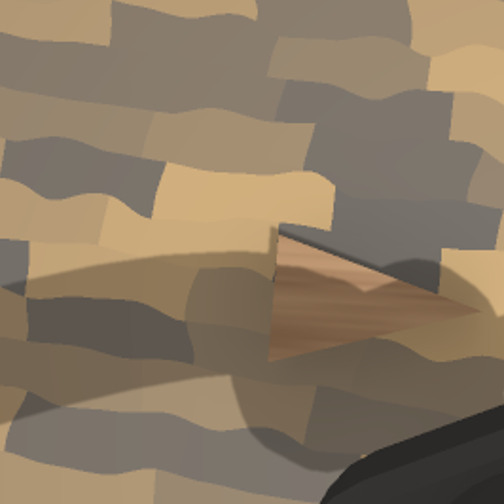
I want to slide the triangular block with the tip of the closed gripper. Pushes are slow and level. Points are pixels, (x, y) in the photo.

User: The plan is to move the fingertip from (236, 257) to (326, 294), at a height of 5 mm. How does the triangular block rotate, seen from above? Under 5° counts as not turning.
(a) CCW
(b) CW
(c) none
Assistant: c

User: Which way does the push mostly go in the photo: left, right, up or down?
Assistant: right
